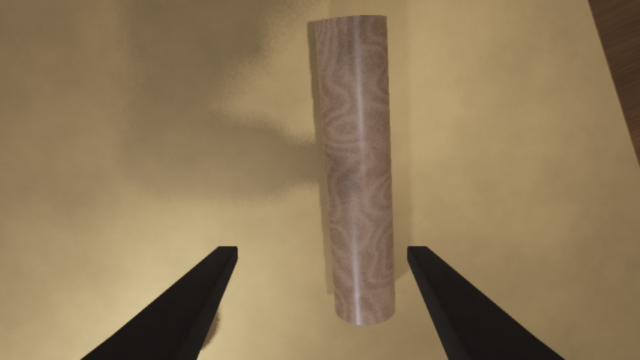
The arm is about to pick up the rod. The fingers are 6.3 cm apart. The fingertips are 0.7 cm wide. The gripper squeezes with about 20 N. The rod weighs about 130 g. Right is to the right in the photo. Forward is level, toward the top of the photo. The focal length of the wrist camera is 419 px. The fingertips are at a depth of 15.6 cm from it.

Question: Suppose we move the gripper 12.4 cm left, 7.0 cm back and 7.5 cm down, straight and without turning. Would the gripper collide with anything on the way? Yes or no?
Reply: No
